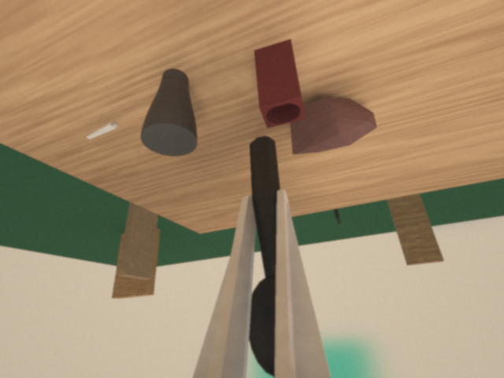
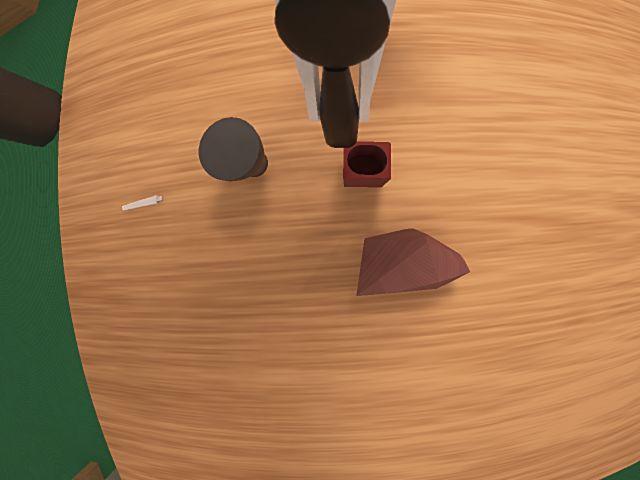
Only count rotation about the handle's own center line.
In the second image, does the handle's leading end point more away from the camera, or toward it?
Away

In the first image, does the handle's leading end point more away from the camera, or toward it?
Away

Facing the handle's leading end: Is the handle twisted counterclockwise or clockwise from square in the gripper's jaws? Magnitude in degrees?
0 degrees

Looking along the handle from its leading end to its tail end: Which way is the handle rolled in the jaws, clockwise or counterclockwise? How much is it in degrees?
0 degrees
